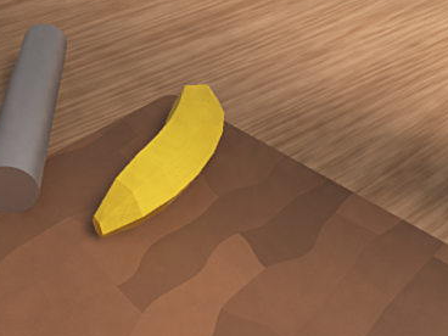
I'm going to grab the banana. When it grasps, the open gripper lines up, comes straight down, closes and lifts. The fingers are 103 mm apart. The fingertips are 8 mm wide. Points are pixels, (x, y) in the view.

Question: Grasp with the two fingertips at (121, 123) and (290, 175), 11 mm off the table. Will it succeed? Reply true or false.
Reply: true
